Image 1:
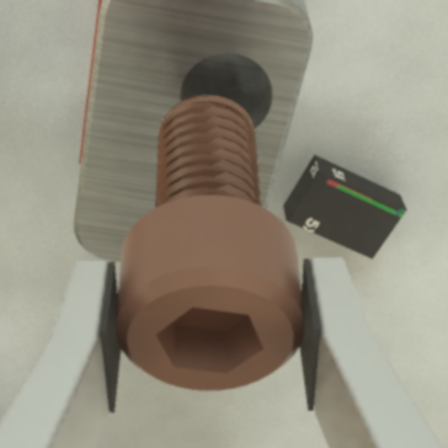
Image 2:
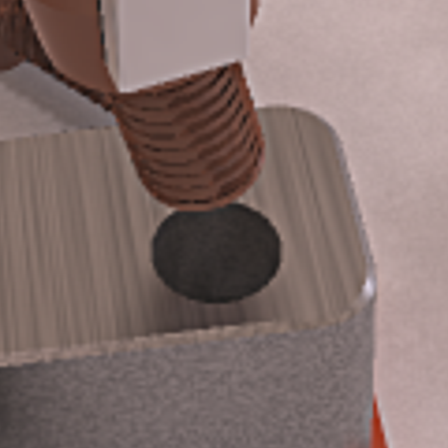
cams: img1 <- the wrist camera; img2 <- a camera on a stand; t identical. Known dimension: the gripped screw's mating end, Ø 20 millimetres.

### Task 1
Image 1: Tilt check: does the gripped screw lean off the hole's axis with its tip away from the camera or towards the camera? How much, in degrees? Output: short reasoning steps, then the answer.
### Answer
Tip at (206, 133)
50 mm back along its center line: (209, 320)
If it were straight, that would be at (208, 281)
The difference has a component of 41.8 px away from the camera
At about 4.83 px/mm, that's 41.8 / 4.83 = 8.7 mm
Its rear end leans asin(8.7 / 50) = 10° that way, so its tip points towards the camera
=> 10° towards

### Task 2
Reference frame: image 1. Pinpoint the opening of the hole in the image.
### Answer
(226, 97)

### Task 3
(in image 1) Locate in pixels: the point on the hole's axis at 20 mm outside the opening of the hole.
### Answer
(228, 141)

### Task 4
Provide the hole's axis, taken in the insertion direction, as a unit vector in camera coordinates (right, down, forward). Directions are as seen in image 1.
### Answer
[0.01, -0.61, 0.80]

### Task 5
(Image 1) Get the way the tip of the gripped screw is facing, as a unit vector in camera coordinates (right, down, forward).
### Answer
[0.00, -0.73, 0.68]

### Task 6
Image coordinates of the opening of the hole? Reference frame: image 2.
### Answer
(216, 250)

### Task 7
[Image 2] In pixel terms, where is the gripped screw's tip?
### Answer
(202, 160)

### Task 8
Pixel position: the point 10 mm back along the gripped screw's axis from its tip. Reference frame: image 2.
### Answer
(188, 121)

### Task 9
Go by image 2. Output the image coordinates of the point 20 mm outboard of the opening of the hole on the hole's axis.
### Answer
(210, 167)

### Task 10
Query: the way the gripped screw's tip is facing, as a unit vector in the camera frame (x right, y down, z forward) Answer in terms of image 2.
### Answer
[0.30, 0.66, 0.68]

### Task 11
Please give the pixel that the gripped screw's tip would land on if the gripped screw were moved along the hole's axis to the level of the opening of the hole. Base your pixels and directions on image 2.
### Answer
(206, 229)

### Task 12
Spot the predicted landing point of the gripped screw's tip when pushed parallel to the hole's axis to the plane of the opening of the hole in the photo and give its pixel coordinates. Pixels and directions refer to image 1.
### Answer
(206, 97)

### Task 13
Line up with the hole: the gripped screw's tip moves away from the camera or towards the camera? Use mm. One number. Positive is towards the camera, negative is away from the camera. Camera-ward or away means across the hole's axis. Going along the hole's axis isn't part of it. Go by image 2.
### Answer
4.2

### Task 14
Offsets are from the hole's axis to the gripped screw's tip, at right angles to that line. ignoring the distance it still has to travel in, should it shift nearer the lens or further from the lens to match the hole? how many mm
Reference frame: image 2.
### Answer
nearer the lens, 4.2 mm

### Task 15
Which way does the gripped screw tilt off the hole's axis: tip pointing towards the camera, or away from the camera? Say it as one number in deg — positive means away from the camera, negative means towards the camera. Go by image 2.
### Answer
3

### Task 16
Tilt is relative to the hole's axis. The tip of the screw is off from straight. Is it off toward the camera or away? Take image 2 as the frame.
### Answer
away
